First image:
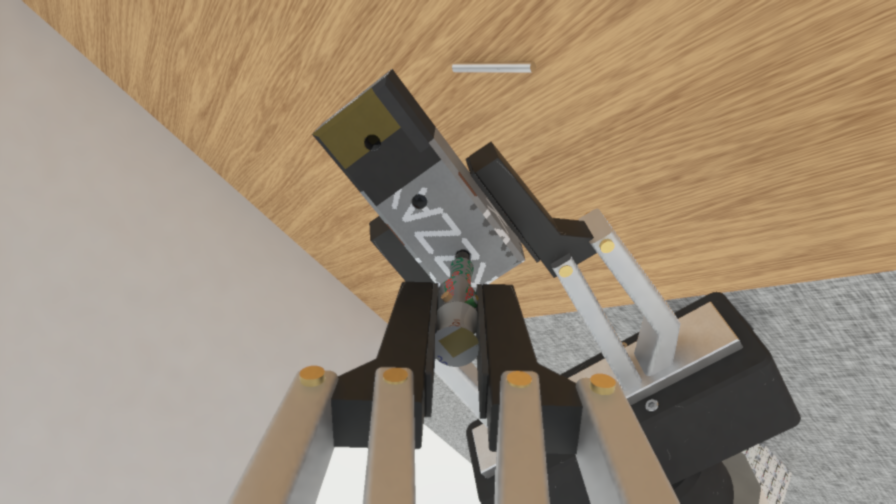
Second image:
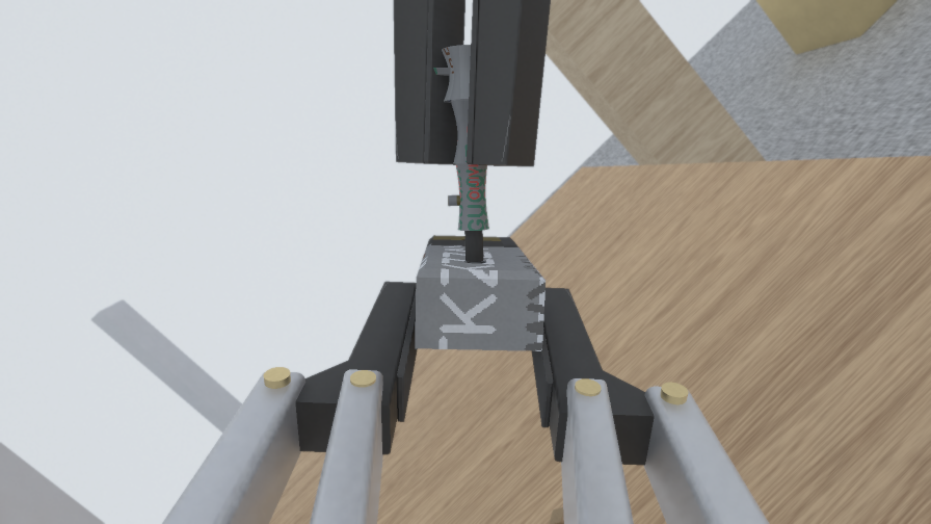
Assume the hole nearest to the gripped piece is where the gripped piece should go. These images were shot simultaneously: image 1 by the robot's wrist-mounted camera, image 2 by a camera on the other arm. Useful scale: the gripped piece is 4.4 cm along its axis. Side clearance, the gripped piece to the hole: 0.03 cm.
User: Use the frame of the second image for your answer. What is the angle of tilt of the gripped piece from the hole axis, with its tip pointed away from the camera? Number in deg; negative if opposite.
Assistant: 1
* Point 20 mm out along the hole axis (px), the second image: (478, 167)
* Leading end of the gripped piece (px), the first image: (462, 257)
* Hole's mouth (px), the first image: (462, 256)
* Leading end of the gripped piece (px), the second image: (474, 260)
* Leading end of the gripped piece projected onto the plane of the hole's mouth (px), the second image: (474, 261)
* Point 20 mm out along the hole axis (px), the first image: (463, 289)
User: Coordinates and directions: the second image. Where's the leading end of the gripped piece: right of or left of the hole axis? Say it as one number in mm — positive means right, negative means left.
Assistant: 0
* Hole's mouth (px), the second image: (475, 261)
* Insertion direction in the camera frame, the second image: [-0.03, 0.99, 0.15]
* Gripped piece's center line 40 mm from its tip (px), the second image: (468, 67)
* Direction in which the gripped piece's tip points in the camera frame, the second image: [0.03, 0.99, 0.16]
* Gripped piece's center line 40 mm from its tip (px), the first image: (455, 337)
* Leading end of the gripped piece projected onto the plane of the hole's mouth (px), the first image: (462, 257)
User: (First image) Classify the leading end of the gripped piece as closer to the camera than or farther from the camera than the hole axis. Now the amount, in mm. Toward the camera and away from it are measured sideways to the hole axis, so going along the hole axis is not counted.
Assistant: 0 mm
